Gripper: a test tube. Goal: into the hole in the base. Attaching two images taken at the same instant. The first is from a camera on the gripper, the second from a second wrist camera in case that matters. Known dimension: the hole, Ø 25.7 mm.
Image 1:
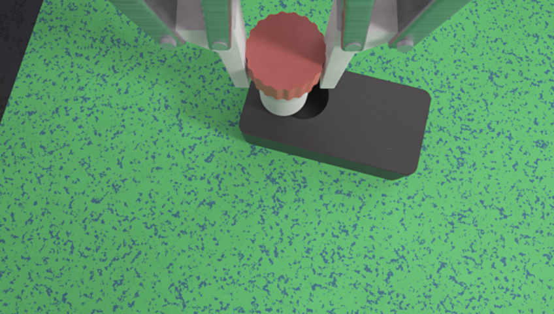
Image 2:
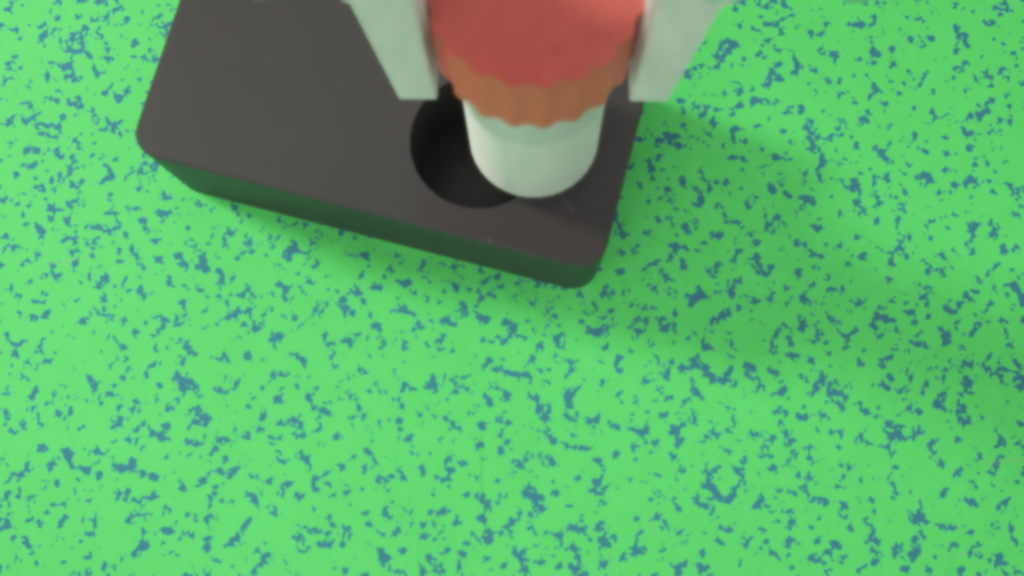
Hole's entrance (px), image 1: [303, 94]
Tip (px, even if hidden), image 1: [283, 93]
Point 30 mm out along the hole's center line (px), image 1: [307, 70]
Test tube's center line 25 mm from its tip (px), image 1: [284, 76]
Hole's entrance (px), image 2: [479, 141]
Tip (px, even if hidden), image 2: [534, 138]
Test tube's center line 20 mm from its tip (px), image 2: [534, 92]
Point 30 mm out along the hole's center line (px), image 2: [470, 80]
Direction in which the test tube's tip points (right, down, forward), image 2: [0.02, 0.23, 0.97]
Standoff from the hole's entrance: 1.8 mm
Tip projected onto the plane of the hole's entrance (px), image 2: [533, 141]
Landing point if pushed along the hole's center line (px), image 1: [283, 94]

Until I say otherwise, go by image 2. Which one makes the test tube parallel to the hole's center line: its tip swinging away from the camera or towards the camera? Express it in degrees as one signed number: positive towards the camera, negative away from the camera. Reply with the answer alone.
-3

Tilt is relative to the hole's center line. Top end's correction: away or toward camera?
toward

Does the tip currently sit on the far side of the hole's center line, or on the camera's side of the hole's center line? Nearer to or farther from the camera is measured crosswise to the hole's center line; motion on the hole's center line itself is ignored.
Camera's side

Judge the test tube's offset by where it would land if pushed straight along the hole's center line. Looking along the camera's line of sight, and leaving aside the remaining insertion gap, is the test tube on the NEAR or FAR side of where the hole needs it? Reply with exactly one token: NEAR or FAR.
NEAR

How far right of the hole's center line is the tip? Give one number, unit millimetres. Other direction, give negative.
10.1
